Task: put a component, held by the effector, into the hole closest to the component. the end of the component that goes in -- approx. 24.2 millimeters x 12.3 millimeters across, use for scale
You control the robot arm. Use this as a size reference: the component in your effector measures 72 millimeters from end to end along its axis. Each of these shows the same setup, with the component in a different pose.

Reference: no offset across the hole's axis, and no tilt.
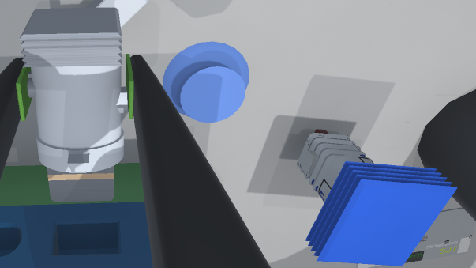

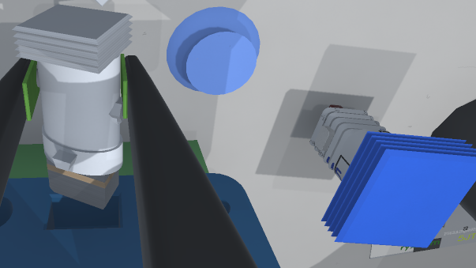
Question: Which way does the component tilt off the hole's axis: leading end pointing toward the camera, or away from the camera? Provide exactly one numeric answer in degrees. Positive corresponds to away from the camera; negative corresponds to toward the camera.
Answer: 0
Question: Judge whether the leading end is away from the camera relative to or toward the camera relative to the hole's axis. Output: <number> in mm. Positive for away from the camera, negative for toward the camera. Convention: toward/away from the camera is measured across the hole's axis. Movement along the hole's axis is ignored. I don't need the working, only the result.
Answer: 6.0
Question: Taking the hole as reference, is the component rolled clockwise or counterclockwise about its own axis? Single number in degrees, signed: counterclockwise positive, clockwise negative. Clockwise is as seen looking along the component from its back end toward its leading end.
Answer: -26
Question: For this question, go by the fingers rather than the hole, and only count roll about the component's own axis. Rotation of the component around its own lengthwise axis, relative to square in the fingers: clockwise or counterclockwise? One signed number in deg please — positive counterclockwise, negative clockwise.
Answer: -26
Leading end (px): (84, 190)
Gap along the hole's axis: 4.0 mm

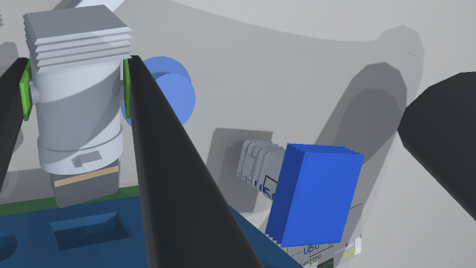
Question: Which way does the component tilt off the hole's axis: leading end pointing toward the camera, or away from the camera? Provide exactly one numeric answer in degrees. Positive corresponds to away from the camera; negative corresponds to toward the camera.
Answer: 16
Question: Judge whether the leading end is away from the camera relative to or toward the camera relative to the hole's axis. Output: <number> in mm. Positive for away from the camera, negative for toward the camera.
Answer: 5.7
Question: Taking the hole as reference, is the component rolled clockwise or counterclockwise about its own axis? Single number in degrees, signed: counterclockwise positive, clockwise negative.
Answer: -1
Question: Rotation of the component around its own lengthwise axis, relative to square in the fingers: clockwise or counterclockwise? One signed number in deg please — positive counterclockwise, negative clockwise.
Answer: 18
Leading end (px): (84, 190)
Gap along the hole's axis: 13.1 mm

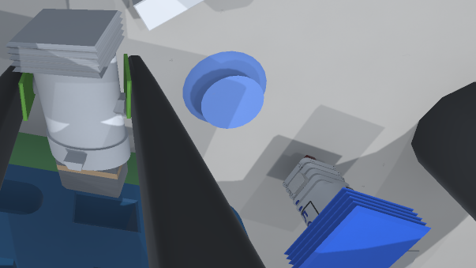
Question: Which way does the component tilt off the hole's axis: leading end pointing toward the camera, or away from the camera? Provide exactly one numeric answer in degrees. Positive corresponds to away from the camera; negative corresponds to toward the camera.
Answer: 10
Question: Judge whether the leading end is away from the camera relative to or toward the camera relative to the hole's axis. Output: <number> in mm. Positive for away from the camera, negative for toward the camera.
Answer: -2.7
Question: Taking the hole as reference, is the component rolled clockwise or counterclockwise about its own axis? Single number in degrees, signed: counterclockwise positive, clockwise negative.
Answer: -18
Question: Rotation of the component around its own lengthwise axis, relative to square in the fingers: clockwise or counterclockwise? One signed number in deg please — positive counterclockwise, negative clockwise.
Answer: -18
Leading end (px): (96, 182)
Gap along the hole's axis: 15.8 mm

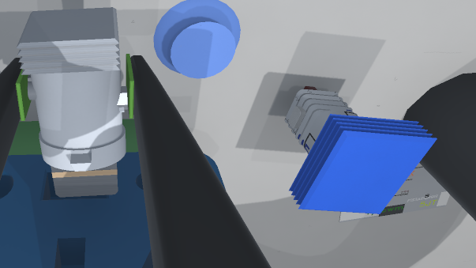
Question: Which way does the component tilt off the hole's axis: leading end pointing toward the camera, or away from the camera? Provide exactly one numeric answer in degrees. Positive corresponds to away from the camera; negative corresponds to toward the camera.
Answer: -1
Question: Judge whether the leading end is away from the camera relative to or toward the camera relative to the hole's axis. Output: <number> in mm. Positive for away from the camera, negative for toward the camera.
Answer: -11.0
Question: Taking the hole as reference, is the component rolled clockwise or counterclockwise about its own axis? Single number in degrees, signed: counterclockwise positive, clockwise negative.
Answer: 0
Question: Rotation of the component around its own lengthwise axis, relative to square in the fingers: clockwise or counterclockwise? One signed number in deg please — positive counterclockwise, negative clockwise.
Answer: 0
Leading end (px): (87, 184)
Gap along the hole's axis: 10.8 mm

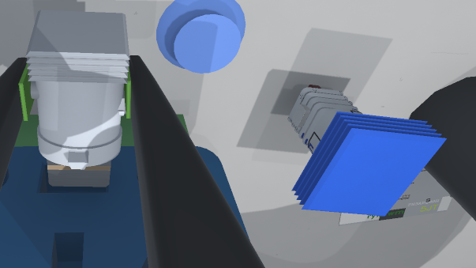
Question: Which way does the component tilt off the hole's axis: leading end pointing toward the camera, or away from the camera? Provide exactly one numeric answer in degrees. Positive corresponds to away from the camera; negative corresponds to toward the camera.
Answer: 6
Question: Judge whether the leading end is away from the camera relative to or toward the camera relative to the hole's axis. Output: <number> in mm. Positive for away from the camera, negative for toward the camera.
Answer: -1.7
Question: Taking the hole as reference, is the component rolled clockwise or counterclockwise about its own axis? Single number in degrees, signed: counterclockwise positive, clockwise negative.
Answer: 0
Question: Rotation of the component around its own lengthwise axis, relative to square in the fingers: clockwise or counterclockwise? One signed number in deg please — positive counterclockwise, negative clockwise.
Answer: 0
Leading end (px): (79, 175)
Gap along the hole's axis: 2.4 mm

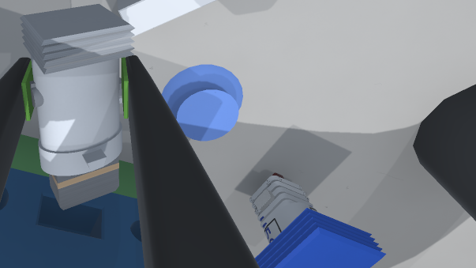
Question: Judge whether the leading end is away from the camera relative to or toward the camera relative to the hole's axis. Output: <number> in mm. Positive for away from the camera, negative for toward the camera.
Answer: -3.7
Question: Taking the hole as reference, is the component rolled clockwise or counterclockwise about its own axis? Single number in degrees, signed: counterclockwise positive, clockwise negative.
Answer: 24
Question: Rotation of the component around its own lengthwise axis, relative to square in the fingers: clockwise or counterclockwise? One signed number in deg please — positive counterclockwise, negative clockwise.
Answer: 24
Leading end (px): (84, 190)
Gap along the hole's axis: 19.0 mm

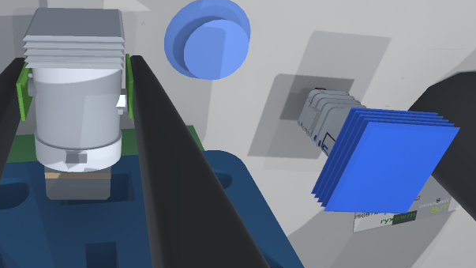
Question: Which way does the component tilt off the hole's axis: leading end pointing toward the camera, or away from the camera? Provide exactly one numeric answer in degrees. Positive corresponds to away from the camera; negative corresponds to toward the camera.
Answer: 2
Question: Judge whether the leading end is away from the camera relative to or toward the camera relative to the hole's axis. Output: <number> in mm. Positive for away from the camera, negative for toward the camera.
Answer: -3.1
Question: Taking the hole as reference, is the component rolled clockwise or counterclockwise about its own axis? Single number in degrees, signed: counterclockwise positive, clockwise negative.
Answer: -3
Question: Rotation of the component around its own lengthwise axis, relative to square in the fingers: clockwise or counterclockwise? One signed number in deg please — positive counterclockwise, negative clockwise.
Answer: 0
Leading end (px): (79, 188)
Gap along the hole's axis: 2.8 mm
